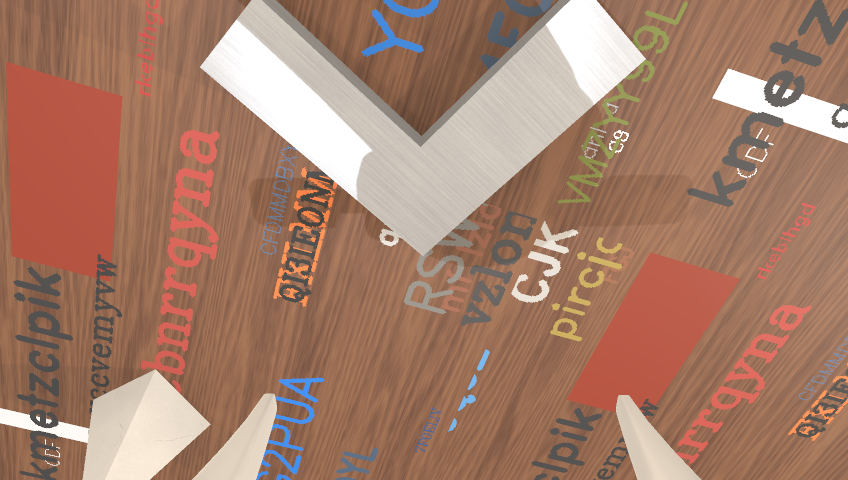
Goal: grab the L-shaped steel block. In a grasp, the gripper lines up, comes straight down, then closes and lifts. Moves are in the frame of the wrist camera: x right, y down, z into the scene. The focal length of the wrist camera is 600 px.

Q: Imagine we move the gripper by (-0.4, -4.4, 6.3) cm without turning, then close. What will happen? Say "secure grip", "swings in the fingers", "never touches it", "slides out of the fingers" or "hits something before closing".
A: slides out of the fingers
